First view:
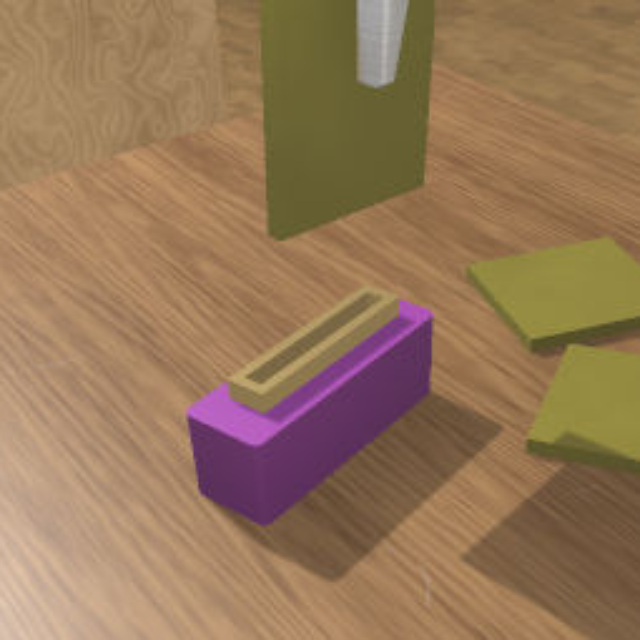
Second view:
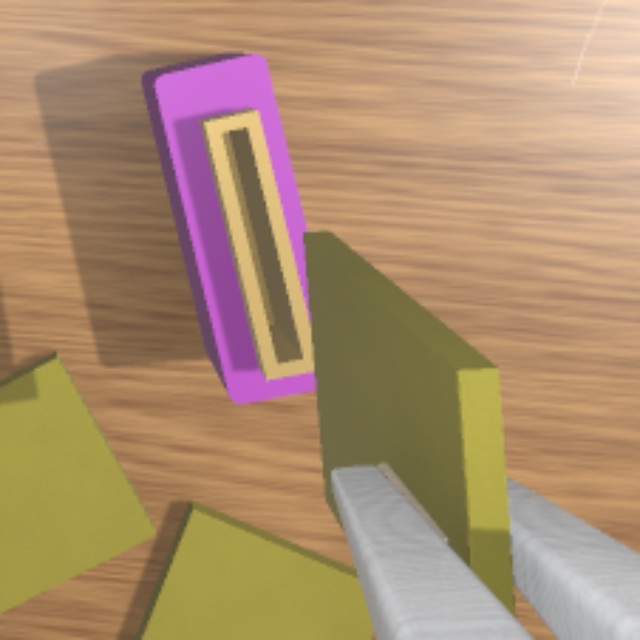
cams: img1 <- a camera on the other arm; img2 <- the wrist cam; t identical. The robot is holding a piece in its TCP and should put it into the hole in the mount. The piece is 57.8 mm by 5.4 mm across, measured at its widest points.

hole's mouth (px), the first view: (317, 335)
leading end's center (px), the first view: (349, 210)
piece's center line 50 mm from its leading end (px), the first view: (352, 15)
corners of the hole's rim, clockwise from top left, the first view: (244, 377), (367, 291), (384, 297), (261, 384)
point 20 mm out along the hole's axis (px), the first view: (314, 274)
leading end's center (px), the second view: (327, 366)
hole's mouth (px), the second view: (262, 245)
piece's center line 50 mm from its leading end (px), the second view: (451, 525)
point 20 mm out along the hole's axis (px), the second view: (286, 268)
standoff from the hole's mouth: 32 mm
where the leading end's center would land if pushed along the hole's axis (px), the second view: (281, 314)
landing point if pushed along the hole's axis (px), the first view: (351, 310)
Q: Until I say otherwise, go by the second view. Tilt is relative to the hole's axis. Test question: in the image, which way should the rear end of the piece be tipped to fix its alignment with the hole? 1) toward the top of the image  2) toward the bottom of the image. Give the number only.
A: 1
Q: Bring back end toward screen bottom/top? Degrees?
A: Toward screen top, 4°
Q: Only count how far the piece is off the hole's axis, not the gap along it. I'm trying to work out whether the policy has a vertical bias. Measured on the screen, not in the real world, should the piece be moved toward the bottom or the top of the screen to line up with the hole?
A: Top
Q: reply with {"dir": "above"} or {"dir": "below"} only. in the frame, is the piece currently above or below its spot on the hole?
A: {"dir": "below"}
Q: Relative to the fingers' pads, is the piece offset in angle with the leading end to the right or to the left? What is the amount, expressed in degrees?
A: left, 1°
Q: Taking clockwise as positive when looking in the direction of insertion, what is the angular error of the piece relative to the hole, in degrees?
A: 7°
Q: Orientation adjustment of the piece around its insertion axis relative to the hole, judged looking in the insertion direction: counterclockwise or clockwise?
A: counterclockwise
